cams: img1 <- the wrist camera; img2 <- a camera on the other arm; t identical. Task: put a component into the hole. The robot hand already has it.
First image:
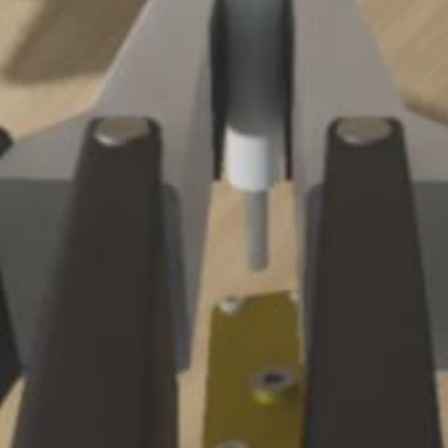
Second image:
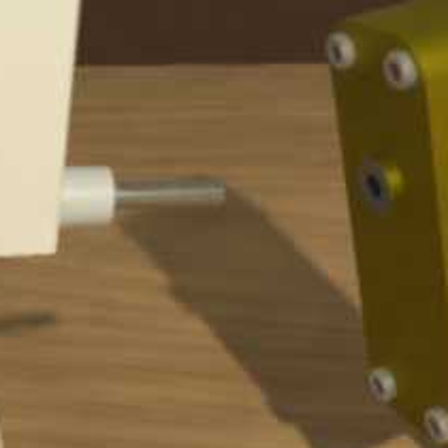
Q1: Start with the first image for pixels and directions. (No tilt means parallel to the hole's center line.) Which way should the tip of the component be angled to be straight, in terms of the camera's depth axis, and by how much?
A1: Toward the camera, 15°

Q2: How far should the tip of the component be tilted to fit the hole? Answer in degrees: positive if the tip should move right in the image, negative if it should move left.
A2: +6°

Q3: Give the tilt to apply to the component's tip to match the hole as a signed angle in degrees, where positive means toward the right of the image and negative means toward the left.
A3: +6°

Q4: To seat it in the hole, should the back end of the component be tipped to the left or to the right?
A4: left

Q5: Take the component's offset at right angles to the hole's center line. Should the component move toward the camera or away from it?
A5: away

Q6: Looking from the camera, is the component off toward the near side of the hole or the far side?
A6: Near side
